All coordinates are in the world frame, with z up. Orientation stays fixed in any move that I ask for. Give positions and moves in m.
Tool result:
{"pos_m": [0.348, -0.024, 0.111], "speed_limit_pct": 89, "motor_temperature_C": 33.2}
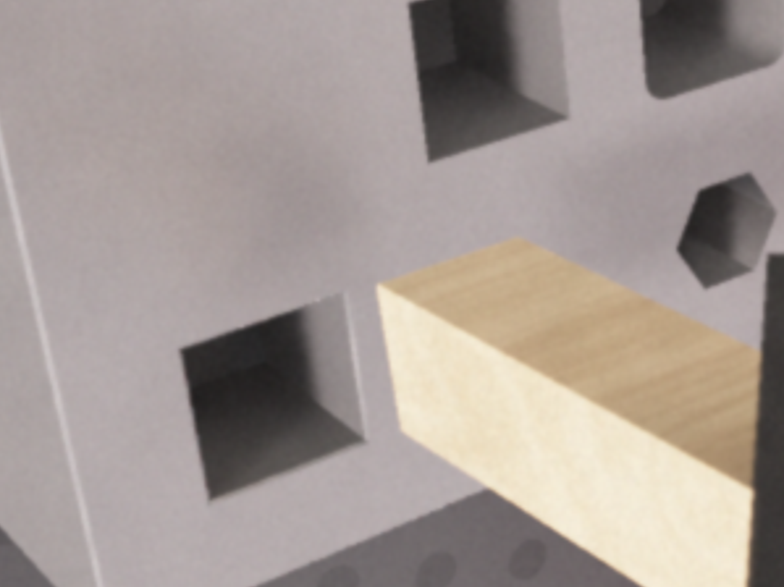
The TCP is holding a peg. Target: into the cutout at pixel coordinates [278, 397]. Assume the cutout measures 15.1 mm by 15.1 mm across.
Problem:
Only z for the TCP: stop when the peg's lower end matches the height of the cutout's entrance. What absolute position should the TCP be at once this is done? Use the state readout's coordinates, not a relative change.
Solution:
[0.348, -0.024, 0.097]
